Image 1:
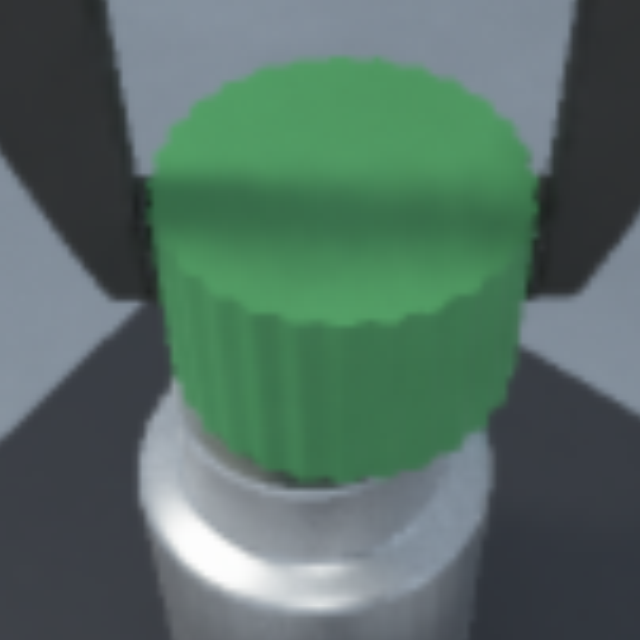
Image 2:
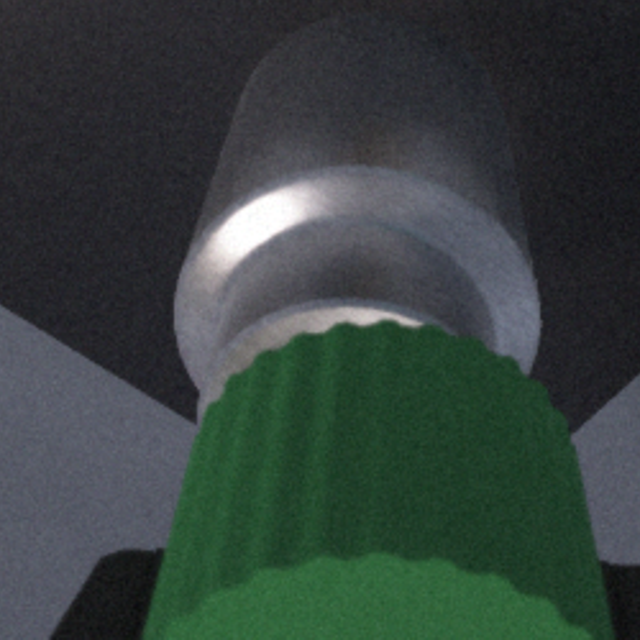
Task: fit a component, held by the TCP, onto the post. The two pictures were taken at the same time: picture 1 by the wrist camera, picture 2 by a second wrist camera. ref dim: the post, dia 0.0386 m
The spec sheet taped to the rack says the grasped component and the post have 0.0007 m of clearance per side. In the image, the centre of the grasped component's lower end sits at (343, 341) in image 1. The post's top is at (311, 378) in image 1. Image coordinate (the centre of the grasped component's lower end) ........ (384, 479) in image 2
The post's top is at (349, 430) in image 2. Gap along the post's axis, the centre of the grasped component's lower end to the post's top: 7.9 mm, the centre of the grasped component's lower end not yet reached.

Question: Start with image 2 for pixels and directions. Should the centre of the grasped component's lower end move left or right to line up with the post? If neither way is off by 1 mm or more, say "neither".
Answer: Left
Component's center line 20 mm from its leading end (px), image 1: (343, 241)
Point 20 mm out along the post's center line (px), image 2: (340, 565)
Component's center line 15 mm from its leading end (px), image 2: (381, 588)
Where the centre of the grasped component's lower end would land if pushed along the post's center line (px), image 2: (385, 430)
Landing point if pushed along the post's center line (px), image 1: (344, 377)
